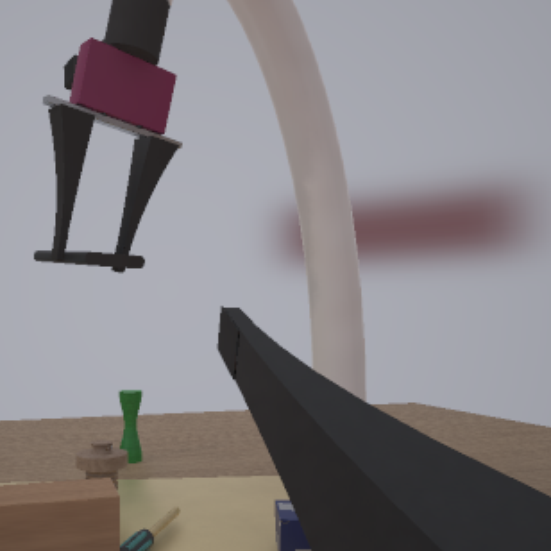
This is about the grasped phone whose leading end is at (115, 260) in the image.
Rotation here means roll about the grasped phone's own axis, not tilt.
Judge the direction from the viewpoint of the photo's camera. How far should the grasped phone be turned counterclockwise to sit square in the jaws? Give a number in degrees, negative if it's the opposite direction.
-6

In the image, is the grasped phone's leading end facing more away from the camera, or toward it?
Toward

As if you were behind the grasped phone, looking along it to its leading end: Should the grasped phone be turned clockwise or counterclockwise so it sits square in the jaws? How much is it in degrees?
Counterclockwise, 6 degrees
